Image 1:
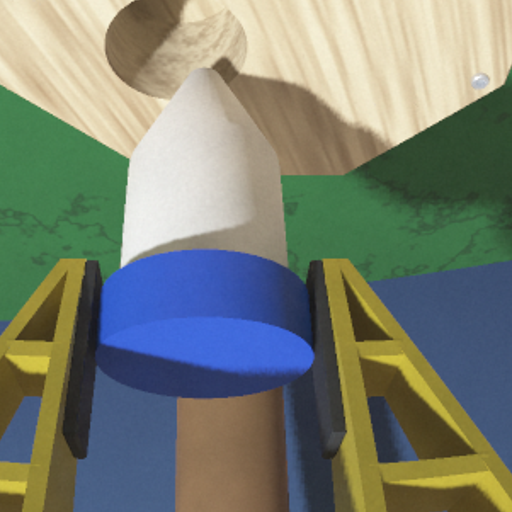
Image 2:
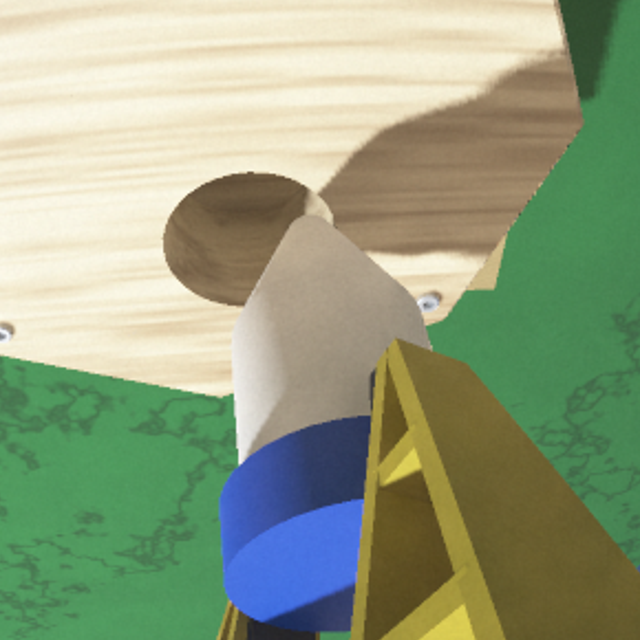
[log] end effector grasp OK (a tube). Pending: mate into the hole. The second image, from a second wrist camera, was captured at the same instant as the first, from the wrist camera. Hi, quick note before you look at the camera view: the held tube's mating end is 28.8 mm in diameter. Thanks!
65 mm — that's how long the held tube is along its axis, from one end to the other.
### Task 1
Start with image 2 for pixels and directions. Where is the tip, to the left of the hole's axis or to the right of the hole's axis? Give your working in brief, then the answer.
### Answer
Tip at (309, 231), hole at (250, 243)
Gap along the axis ≈ 0.2 mm
Pushed straight in, it lands at (309, 230)
Its miss has a component of 60.5 px to the right
Scale that way ≈ 5.84 px/mm
Offset = 60.5 / 5.84 = 10.4 mm
Answer: right
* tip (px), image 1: (204, 79)
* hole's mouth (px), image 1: (175, 49)
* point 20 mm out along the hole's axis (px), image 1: (172, 117)
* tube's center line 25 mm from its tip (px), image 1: (204, 168)
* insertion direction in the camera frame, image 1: [0.00, -0.81, 0.59]
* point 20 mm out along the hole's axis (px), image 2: (257, 325)
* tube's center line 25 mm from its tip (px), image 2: (327, 335)
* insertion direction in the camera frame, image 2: [-0.13, -0.75, 0.65]
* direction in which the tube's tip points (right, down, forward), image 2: [-0.13, -0.75, 0.65]
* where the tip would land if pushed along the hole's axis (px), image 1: (204, 79)
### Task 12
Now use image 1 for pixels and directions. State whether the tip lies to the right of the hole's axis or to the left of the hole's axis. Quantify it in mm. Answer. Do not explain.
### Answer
6.2 mm right
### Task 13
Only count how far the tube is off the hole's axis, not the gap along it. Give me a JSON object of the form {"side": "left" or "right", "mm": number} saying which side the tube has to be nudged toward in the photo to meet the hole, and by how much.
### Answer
{"side": "left", "mm": 6.2}
